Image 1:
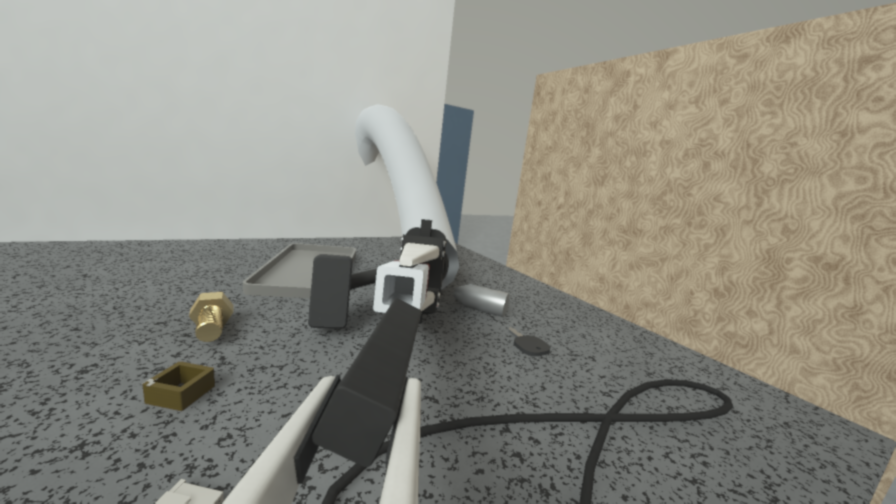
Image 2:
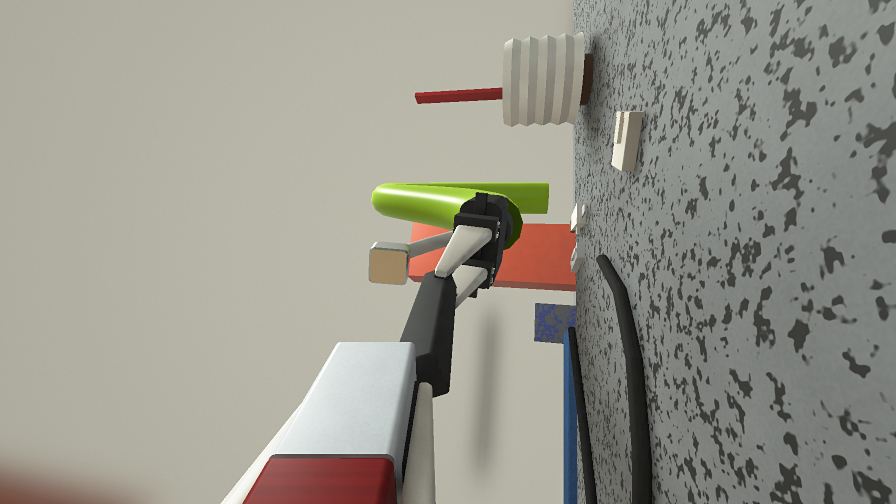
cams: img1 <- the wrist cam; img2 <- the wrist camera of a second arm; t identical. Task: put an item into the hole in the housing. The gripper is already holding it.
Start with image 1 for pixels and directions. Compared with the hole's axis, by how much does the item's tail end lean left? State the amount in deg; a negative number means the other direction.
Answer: -1
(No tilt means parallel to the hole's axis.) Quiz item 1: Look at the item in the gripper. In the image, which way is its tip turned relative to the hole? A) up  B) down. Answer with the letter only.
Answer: A
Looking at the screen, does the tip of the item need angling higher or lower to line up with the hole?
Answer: Lower
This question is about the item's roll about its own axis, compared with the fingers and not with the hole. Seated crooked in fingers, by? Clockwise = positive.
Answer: +26°
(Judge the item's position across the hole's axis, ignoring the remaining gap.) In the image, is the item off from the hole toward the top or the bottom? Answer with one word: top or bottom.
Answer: bottom
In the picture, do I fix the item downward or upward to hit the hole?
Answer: Fix it upward in the picture.
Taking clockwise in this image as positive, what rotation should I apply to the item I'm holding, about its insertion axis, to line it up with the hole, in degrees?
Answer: -21°
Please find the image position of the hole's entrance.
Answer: [398, 290]
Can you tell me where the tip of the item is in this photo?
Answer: [402, 317]
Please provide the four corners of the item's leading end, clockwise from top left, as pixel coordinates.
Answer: [395, 296], [422, 310], [409, 337], [381, 323]
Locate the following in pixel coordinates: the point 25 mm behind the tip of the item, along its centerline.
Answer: [395, 332]
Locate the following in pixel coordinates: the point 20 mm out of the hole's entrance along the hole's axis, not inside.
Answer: [391, 297]
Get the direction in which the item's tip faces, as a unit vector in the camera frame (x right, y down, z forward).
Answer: [-0.01, -0.08, 1.00]
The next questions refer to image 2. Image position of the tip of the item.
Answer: [419, 379]
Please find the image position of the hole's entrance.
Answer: [377, 376]
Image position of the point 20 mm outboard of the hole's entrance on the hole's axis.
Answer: [388, 342]
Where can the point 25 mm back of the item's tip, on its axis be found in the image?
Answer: [427, 340]
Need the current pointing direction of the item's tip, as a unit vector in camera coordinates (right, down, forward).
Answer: [-0.05, 0.24, -0.97]
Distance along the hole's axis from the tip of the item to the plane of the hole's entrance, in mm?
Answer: 3 mm
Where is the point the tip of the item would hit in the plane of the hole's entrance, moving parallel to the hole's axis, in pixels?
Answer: [418, 386]
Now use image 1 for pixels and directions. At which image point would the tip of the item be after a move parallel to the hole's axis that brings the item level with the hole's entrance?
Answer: [403, 315]
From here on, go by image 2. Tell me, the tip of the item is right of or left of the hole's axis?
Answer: Right
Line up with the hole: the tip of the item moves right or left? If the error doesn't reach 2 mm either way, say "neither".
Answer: Left
